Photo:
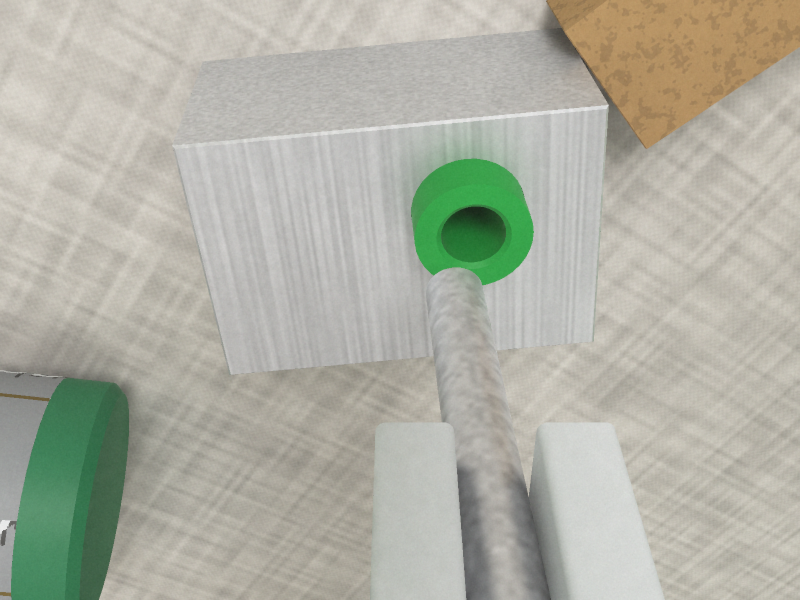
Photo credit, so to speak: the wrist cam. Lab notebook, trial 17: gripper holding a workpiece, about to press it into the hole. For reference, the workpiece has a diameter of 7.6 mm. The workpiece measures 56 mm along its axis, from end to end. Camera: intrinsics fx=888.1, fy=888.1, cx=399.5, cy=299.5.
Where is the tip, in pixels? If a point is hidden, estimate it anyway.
[454, 291]

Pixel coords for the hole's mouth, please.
[474, 237]

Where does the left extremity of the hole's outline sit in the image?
[442, 244]

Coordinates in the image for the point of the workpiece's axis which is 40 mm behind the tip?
[495, 530]

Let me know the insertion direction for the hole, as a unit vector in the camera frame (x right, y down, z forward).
[-0.05, -0.58, 0.81]

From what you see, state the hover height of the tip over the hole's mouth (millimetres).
10.6 mm

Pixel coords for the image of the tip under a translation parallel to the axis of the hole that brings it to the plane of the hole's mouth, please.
[446, 248]

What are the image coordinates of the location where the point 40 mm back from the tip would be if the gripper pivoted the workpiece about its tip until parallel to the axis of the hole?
[495, 530]

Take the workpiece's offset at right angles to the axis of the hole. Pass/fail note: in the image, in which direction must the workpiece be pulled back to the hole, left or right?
Right

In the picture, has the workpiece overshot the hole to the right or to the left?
It has overshot to the left.

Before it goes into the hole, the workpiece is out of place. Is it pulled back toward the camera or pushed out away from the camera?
Pushed out

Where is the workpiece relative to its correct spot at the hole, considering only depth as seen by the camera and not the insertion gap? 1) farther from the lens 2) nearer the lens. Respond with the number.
1

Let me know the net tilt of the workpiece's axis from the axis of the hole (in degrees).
0 degrees
